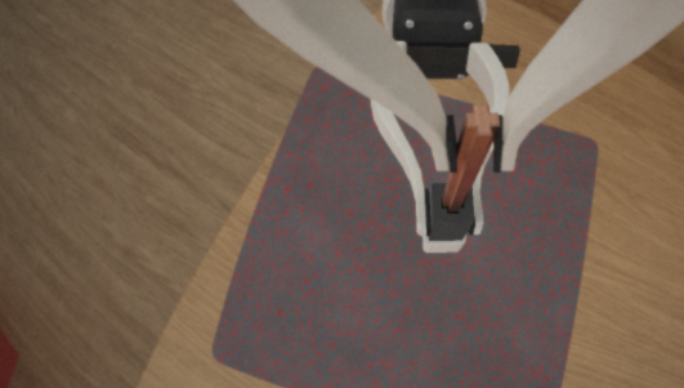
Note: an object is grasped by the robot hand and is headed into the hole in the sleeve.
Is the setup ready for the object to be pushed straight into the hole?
Yes. It's lined up and straight, so guide it straight in.
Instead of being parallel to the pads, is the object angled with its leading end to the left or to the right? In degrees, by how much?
Left, 9 deg
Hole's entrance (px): x=452, y=202
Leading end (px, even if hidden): x=452, y=202
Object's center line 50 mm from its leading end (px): x=468, y=158
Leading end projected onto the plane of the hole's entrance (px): x=452, y=202
